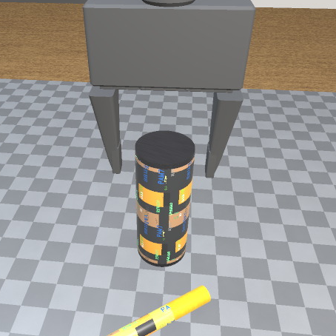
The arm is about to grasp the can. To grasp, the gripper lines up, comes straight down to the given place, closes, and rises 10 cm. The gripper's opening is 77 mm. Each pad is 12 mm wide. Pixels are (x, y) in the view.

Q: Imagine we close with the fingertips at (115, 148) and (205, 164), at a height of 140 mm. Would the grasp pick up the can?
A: No
